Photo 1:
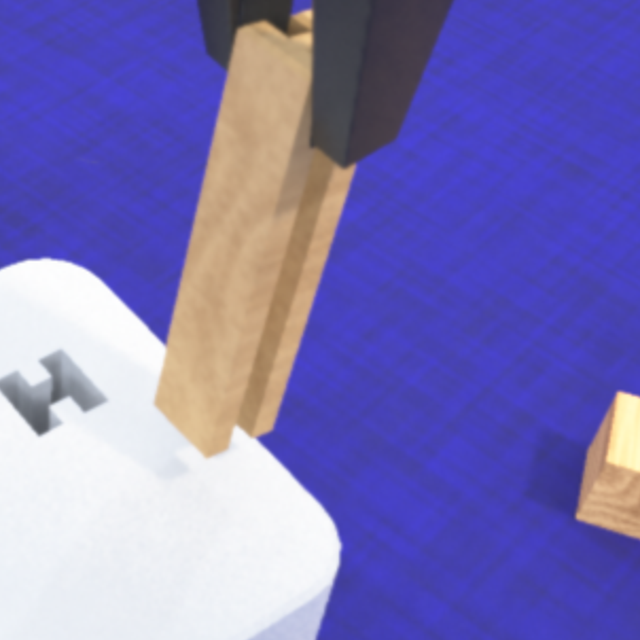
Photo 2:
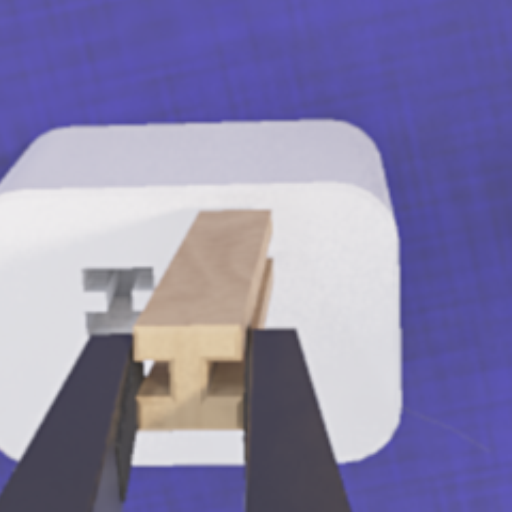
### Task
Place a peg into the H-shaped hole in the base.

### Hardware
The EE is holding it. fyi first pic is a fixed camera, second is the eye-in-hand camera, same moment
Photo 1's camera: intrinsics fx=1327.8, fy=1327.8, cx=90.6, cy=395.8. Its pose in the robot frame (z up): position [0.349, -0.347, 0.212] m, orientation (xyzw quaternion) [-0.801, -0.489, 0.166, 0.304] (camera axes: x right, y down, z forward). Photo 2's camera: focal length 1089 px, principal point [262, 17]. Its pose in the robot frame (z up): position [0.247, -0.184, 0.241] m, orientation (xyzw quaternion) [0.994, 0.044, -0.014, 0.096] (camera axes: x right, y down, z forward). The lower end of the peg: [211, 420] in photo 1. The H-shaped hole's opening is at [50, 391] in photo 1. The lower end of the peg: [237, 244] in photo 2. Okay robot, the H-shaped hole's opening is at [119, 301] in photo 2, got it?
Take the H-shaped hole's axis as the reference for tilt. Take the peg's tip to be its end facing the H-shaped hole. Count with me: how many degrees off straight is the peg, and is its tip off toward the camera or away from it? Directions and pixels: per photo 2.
7 degrees, away from the camera.

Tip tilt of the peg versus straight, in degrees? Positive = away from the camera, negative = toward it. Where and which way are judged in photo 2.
+7°
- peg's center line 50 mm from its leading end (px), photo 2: [204, 336]

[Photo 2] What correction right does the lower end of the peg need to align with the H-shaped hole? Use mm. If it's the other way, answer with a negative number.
-18.8

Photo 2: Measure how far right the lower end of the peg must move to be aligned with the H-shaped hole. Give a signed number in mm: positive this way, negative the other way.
-18.8
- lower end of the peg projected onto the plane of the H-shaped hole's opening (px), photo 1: [207, 448]
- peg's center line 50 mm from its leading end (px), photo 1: [284, 152]

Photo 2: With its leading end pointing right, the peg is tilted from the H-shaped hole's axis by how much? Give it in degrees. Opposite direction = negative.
+4

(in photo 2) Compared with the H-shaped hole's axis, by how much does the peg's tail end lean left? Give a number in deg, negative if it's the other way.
+4

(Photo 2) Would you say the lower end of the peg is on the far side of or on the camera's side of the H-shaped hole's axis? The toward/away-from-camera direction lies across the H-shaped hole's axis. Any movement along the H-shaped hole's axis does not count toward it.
camera's side

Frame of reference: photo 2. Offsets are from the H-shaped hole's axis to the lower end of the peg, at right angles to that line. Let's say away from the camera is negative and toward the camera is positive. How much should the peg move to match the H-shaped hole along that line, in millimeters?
-20.7 mm
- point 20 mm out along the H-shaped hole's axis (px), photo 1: [51, 307]
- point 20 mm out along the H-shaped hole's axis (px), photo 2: [101, 351]
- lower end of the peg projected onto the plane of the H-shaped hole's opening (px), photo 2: [239, 229]
